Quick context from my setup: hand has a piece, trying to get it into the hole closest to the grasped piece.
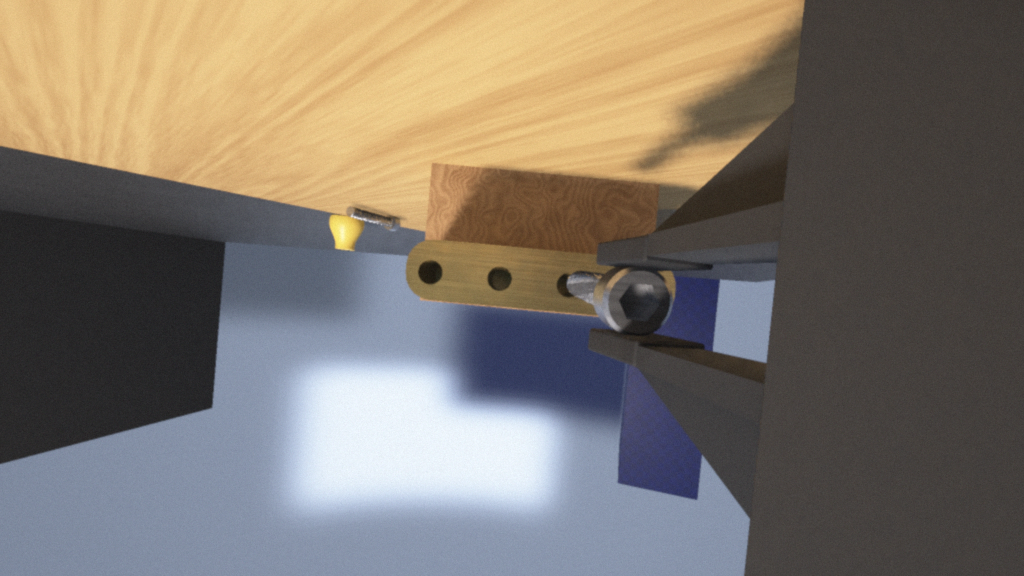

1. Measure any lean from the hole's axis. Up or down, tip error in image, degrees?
Up 4°
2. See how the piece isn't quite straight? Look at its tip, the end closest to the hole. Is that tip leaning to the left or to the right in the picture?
Left
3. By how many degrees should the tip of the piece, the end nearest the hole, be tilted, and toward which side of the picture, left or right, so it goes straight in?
2° to the right
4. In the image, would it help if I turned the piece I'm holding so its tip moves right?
Yes
